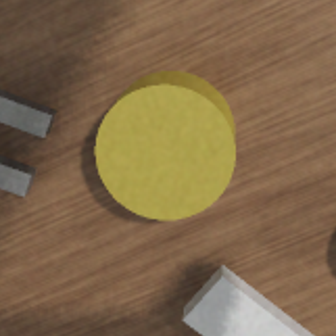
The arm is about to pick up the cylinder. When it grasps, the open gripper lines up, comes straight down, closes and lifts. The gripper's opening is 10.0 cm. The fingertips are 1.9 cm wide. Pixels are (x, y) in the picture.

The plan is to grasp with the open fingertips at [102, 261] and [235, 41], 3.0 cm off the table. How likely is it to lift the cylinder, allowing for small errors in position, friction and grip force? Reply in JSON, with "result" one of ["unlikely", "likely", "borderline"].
{"result": "borderline"}
